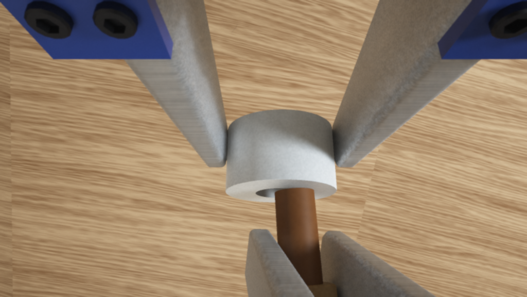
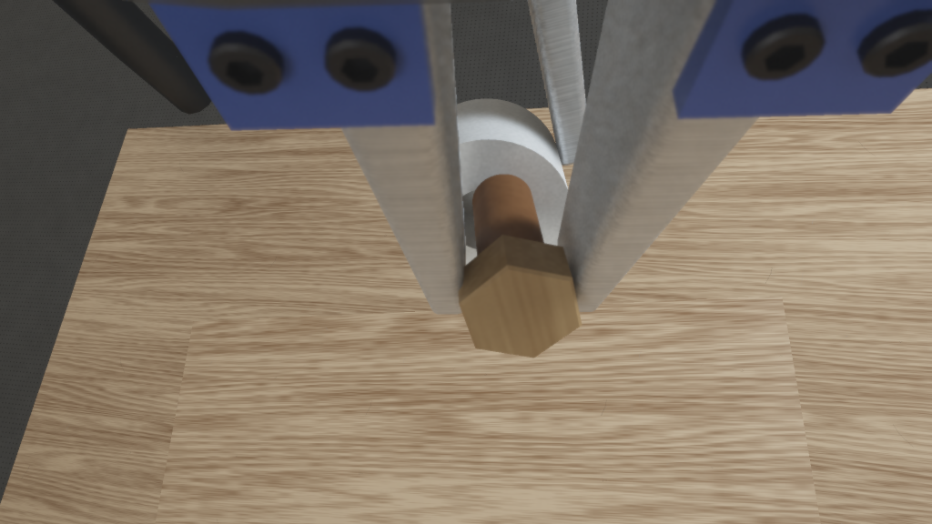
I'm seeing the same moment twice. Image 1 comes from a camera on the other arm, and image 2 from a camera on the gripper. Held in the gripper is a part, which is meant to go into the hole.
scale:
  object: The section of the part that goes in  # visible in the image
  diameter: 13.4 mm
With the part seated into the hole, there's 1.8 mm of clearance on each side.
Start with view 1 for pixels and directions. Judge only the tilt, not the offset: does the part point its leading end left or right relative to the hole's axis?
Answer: left

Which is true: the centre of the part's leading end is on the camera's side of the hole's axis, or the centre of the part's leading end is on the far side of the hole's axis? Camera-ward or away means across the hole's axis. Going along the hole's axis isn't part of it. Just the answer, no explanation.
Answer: camera's side

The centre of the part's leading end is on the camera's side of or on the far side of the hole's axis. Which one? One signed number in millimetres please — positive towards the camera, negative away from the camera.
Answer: 4.1

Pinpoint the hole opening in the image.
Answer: (279, 193)

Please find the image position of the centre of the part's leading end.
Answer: (294, 191)

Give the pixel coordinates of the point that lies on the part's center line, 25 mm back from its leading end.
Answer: (300, 270)

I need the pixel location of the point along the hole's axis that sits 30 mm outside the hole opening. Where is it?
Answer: (281, 285)

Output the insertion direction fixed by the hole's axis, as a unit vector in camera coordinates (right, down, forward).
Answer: [0.00, -0.94, 0.33]

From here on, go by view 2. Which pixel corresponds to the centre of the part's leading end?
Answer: (502, 200)

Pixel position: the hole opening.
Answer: (486, 220)

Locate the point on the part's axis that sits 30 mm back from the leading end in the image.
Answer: (516, 285)

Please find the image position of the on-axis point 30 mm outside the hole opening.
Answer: (489, 307)

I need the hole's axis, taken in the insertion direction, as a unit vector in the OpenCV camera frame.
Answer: [0.01, -0.60, 0.80]

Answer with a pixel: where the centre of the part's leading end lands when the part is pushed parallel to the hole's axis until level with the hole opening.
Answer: (502, 199)

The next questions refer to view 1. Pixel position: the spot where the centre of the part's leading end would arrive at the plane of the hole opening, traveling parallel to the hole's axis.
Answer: (294, 190)

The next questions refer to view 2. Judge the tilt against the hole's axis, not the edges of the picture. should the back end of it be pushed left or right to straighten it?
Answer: left

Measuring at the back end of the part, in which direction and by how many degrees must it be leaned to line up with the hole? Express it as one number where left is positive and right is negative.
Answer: +2.6°

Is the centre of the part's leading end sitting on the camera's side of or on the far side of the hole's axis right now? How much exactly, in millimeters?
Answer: camera's side, 5.3 mm

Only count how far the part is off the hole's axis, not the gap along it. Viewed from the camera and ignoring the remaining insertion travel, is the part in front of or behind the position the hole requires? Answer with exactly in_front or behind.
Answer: in_front
